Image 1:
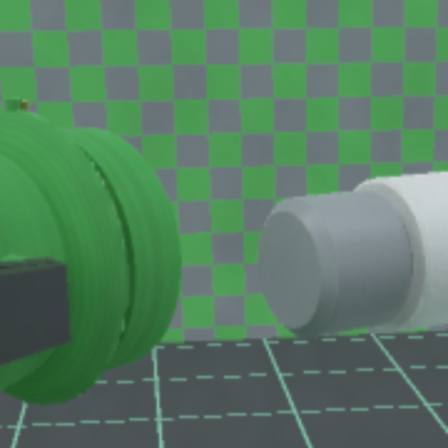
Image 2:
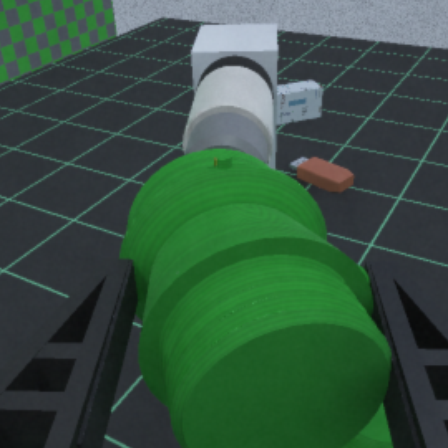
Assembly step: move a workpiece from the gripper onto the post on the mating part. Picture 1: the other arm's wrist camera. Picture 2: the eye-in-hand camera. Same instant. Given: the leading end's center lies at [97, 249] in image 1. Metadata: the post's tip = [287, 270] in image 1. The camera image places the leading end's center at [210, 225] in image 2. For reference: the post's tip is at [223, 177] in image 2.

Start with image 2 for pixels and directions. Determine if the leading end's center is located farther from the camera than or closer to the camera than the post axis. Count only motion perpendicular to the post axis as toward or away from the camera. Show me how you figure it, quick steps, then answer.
Image 2: leading end at [210, 225], post at [223, 177]
Image 1: leading end at [97, 249], post at [287, 270]
Let g be the gap along the axis, d the offset away from image 2's camera, and s the offset to the right in image 2
s ≈ -1.3 mm
In image 2 it looks 10.3 mm out along the axis: 0.49 g + 0.87 d + 0.01 s = 10.3
In image 1 it looks 27.4 mm out along the axis: 0.85 g + 0.21 d - 0.49 s = 27.4
Solving: g = 33.2 mm, d = -6.8 mm
=> closer
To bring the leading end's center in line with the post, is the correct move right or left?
right
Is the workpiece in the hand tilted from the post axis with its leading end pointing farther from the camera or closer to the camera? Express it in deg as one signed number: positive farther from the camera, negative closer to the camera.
5
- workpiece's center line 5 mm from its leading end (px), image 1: [71, 253]
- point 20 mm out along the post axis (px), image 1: [180, 285]
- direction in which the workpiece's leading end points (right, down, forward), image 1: [0.62, -0.23, 0.75]
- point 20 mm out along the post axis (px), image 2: [217, 218]
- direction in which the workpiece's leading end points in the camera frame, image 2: [-0.23, -0.53, 0.81]
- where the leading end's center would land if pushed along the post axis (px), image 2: [221, 153]
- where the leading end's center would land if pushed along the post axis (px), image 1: [286, 227]
